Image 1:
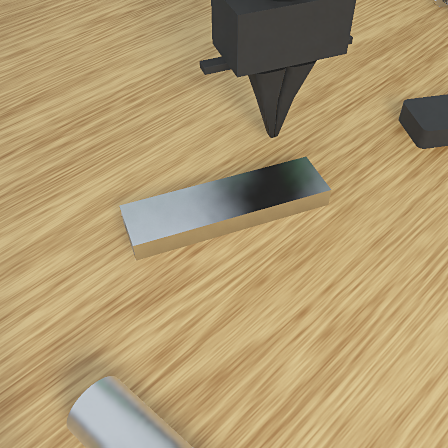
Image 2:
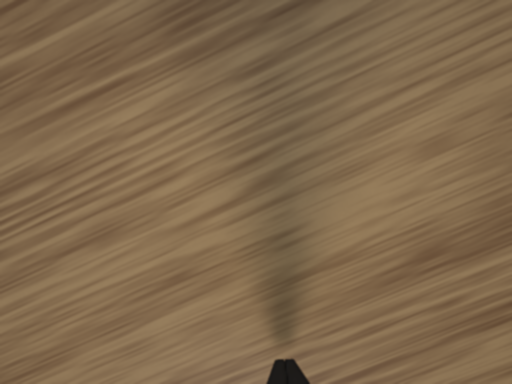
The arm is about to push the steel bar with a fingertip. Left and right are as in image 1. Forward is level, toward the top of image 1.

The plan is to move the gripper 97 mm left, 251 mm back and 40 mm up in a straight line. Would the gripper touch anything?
Yes.
